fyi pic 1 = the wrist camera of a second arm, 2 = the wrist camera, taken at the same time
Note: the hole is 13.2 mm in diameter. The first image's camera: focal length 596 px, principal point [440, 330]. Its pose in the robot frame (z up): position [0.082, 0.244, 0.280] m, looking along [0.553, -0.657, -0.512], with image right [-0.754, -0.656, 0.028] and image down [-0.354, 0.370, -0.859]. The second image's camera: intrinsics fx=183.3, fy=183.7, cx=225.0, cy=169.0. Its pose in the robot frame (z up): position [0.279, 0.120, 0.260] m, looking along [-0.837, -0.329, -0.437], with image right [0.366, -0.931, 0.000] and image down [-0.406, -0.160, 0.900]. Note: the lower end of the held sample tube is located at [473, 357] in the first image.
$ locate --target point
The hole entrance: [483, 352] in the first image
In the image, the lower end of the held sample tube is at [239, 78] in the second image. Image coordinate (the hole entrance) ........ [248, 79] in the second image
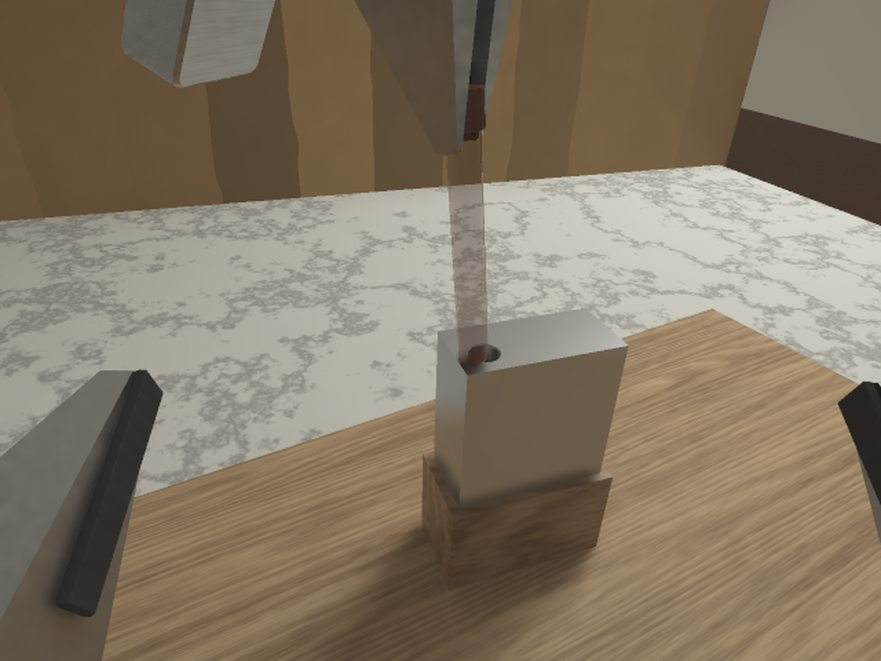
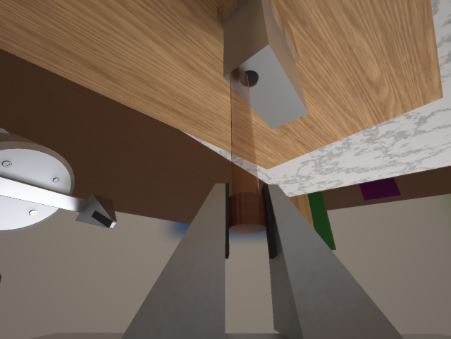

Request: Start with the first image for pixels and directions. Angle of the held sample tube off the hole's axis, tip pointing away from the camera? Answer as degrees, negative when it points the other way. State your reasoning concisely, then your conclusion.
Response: If it were straight, the held sample tube would be seen about 57° from end-on
It's seen about 58° from end-on
Its tail end leans 58 - 57 = 1° further from the camera, so its tip points nearer to the camera
Final answer: -1
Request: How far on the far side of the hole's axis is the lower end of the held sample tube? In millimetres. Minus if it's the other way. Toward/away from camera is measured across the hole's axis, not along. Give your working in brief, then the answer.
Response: The first image: tip at [473, 357], hole at [483, 352]
The second image: tip at [239, 78], hole at [248, 79]
Let g be the gap along the axis, d the offset away from the first image's camera, and s the offset to the right in the first image
s ≈ -4.1 mm
In the first image it looks -2.1 mm out along the axis: 0.84 g + 0.54 d + 0.01 s = -2.1
In the second image it looks -6.7 mm across the axis (right is positive): 1.0 d + 0.06 s = -6.7
Solving: g = 1.7 mm, d = -6.5 mm
Final answer: -6.5
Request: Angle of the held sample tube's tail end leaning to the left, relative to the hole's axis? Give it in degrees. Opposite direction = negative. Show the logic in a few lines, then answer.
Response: Tip at [473, 357]
50 mm back along its center line: [468, 240]
If it were straight, that would be at [481, 241]
The difference has a component of 13.3 px to the left
At about 2.75 px/mm, that's 13.3 / 2.75 = 4.8 mm
Its tail end leans asin(4.8 / 50) = 6° that way, so its tip points to the right
Final answer: +6
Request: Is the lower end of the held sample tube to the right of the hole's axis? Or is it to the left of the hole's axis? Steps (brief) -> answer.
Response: Tip at [473, 357], hole at [483, 352]
Gap along the axis ≈ 1.7 mm
Pushed straight in, it lands at [473, 360]
Its miss has a component of 10.0 px to the left
Scale that way ≈ 2.44 px/mm
Offset = 10.0 / 2.44 = 4.1 mm
Final answer: left
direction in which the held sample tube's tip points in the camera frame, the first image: [0.07, 0.87, 0.49]
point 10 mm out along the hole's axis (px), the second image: [249, 89]
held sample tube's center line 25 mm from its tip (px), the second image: [240, 101]
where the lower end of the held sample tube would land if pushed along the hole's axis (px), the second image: [238, 76]
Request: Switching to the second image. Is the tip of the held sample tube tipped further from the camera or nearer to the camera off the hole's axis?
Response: further
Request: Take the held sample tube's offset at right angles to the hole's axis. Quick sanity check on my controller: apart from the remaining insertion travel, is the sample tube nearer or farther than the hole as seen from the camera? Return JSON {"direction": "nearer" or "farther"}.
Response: {"direction": "nearer"}
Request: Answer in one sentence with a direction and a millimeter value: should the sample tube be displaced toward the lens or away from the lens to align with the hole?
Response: It should be displaced 3.4 mm away from the lens.
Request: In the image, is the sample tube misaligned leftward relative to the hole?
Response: Yes
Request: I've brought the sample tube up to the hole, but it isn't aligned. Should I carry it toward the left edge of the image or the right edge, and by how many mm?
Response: The right edge, 6.8 mm
